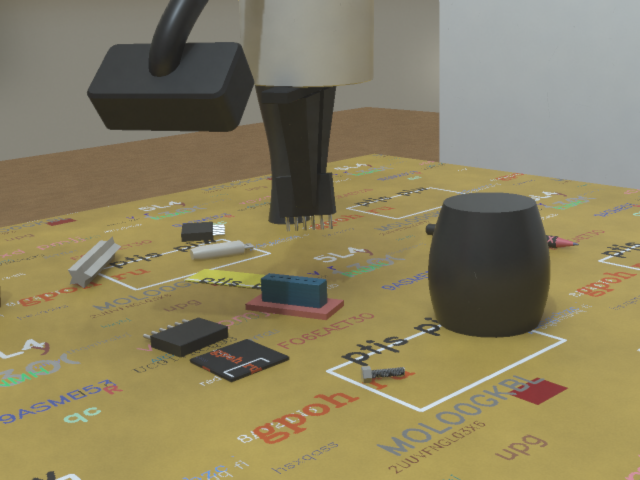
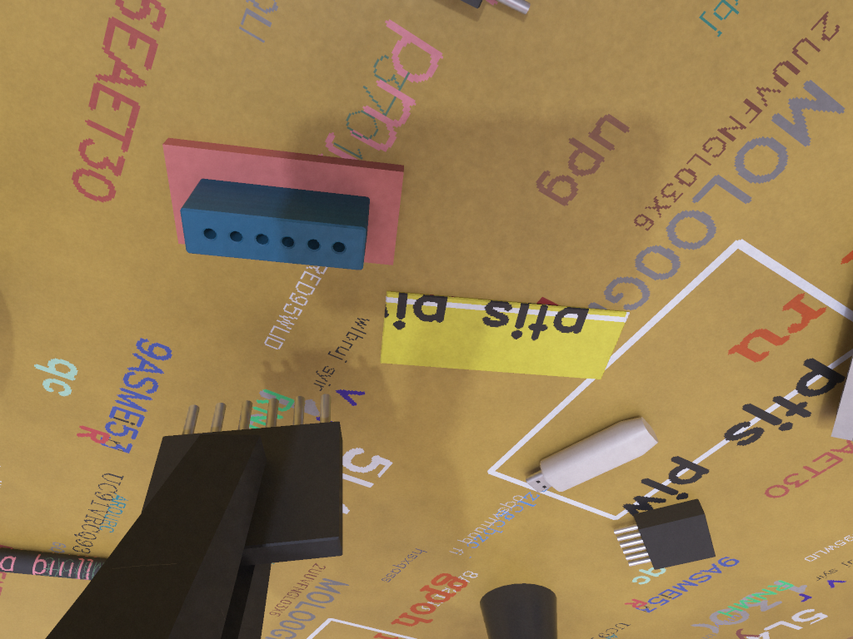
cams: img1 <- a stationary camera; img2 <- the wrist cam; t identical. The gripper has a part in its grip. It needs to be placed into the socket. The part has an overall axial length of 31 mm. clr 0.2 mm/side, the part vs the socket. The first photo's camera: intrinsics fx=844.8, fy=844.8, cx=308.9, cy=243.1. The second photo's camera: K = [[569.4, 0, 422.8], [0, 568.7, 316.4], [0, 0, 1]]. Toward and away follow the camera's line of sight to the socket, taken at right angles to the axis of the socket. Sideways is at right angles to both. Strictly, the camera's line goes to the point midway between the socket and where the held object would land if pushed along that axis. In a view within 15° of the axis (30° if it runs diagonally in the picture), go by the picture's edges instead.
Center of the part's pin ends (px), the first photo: [309, 229]
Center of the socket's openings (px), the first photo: [293, 278]
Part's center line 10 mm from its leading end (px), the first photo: [307, 212]
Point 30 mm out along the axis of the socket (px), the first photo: [290, 225]
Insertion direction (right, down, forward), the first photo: [0.04, 0.96, 0.27]
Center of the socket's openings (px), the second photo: [274, 241]
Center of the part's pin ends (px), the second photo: [260, 402]
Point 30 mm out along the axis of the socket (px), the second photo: [238, 339]
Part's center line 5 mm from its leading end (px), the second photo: [257, 423]
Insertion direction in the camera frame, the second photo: [-0.01, -0.62, 0.78]
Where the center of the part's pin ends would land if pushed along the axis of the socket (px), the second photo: [280, 332]
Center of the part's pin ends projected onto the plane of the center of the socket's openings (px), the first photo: [311, 266]

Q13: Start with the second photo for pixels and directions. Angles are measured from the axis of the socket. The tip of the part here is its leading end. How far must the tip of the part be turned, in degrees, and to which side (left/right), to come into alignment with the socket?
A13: 6 degrees, right

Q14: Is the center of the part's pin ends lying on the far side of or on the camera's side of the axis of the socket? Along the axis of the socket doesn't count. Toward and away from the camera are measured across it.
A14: Far side

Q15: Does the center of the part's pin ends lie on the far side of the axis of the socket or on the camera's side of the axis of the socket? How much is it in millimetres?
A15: 22.9 mm to the far side

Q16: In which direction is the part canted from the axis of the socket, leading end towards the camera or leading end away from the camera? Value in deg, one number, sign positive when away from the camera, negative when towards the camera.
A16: -1

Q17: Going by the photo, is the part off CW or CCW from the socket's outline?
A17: It's off 8° CCW.
